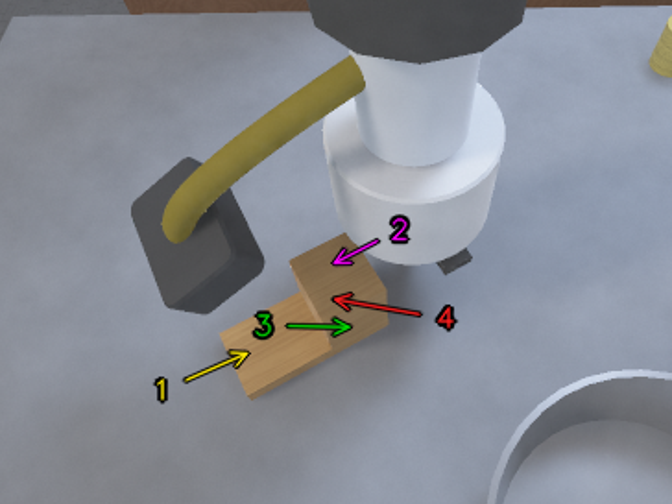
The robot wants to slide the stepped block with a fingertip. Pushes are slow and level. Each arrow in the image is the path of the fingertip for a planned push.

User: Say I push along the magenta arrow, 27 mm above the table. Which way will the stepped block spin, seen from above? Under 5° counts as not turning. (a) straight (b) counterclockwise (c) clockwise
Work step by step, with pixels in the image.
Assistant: The push goes from [377, 241] to [334, 263].
In the image, it goes mostly left.
The center of mass is at [326, 306]. Projected to the push's height, it's at [325, 302].
The push's line passes above the center of mass.
Pushing left, above the center of mass, turns it counterclockwise.
Answer: b
